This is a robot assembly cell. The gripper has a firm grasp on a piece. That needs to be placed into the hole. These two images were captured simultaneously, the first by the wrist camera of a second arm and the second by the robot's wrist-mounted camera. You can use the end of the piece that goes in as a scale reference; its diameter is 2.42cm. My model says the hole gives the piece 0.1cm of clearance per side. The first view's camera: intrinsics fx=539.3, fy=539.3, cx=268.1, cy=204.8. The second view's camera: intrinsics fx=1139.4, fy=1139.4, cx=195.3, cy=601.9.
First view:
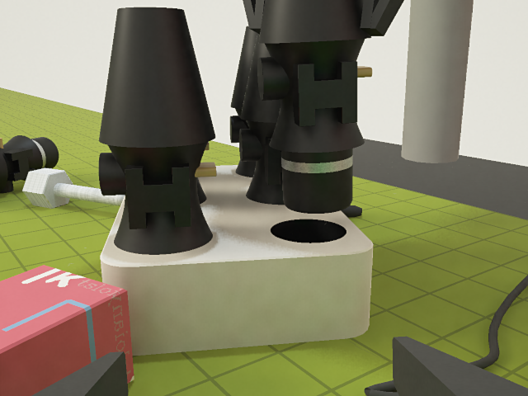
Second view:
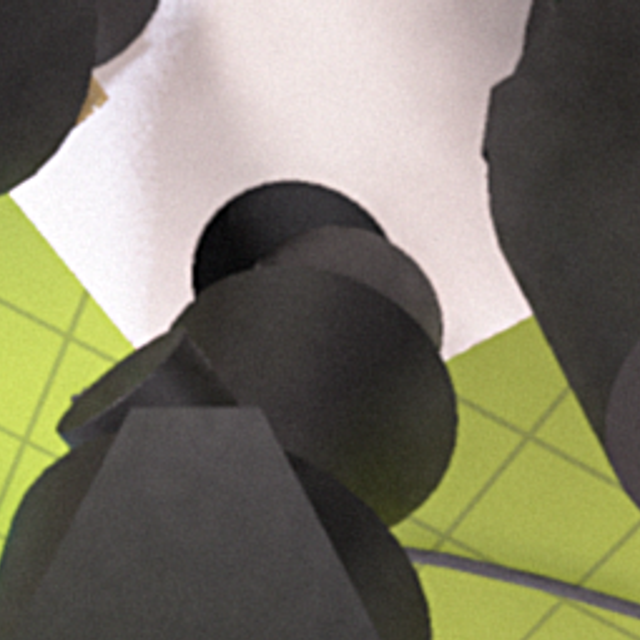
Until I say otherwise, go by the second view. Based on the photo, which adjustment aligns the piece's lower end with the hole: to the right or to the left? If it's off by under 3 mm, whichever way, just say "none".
left
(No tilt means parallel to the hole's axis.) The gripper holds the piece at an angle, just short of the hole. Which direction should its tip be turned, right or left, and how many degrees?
Left, 3 degrees
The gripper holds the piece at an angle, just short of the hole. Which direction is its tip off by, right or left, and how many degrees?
Right, 3 degrees
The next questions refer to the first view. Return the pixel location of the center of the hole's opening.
(308, 230)
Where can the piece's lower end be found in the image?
(317, 203)
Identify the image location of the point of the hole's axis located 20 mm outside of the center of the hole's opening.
(309, 173)
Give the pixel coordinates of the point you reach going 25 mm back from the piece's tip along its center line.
(316, 132)
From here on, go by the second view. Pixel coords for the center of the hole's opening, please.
(293, 286)
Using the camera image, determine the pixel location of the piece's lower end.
(340, 324)
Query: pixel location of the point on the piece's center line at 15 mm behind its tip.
(313, 385)
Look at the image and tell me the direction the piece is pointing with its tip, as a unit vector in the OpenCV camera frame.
[0.29, -0.62, 0.73]
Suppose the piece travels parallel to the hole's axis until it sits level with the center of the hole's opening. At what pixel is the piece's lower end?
(349, 293)
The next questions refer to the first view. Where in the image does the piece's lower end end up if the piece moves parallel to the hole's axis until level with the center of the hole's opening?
(317, 225)
